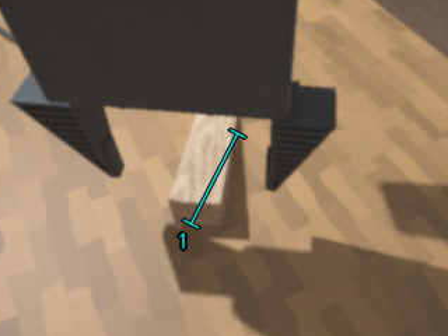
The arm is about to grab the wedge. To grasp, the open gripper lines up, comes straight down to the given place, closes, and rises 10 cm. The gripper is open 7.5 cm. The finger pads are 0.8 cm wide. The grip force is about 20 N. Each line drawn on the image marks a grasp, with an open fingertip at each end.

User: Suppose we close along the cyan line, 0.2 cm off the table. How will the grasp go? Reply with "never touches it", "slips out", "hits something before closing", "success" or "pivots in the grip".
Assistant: hits something before closing
